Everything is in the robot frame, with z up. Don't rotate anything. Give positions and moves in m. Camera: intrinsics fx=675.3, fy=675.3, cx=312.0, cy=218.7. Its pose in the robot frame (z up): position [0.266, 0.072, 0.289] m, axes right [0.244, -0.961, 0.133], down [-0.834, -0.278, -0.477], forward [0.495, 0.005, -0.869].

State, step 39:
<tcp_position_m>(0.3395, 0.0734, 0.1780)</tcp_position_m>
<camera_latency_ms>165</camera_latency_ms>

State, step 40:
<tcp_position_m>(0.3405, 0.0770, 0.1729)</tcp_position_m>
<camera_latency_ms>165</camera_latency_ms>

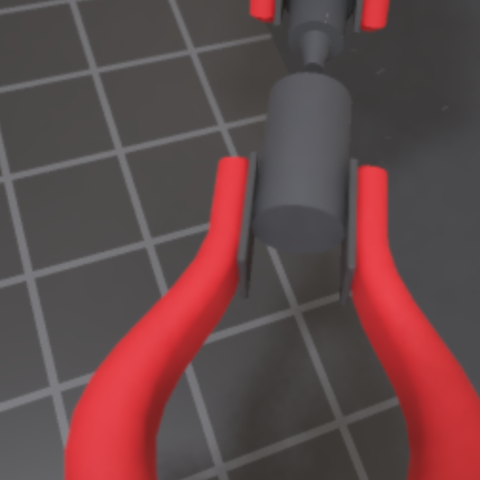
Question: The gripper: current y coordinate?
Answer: 0.0770

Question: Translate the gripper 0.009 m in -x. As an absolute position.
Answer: (0.3315, 0.0770, 0.1729)

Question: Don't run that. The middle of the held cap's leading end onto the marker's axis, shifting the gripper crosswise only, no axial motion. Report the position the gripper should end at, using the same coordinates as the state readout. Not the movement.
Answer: (0.3405, 0.0770, 0.1729)

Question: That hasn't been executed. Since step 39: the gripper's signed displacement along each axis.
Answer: (0.0010, 0.0036, -0.0051)
